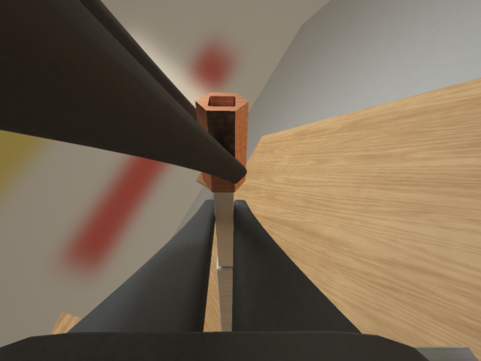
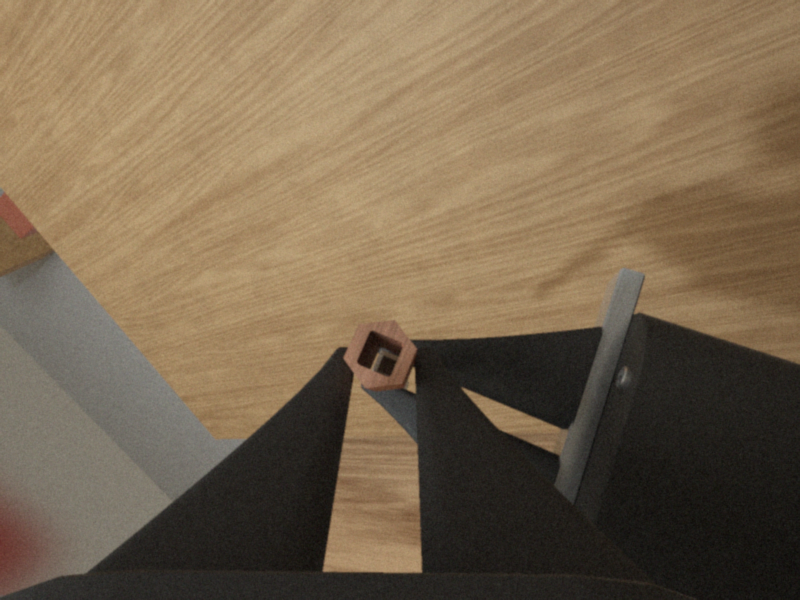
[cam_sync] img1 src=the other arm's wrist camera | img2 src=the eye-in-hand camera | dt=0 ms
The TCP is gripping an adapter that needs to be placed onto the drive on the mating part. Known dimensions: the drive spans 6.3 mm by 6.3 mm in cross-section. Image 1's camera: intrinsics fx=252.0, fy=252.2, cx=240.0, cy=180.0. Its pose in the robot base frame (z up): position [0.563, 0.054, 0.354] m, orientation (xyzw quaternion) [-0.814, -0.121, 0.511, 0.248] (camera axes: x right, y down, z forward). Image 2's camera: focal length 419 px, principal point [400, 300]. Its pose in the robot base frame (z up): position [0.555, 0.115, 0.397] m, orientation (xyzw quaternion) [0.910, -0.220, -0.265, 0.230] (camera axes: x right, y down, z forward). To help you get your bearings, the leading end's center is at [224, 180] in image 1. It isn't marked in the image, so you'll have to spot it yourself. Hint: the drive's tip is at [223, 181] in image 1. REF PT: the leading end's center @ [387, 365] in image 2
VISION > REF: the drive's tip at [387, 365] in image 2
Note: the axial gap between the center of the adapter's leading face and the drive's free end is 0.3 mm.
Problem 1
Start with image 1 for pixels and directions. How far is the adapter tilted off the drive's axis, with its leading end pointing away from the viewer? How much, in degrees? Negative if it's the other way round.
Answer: 0
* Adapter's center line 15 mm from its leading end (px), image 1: [223, 139]
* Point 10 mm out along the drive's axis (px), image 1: [223, 155]
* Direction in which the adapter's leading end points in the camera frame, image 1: [-0.02, 0.78, 0.63]
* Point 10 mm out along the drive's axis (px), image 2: [385, 362]
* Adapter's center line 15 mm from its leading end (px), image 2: [383, 359]
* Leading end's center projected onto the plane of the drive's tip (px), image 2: [387, 365]
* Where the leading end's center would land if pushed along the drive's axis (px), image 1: [224, 181]
